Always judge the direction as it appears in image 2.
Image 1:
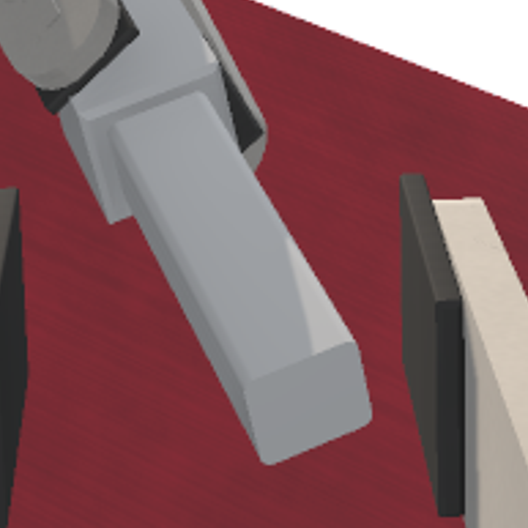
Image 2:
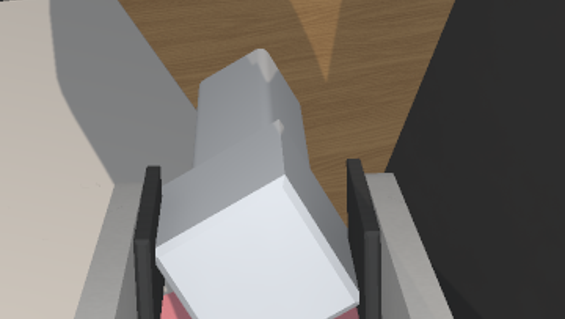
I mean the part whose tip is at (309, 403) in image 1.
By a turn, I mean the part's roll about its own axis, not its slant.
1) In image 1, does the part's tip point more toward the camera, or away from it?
toward
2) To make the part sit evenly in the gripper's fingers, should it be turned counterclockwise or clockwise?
clockwise
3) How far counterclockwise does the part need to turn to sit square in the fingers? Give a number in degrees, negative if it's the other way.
-29.1
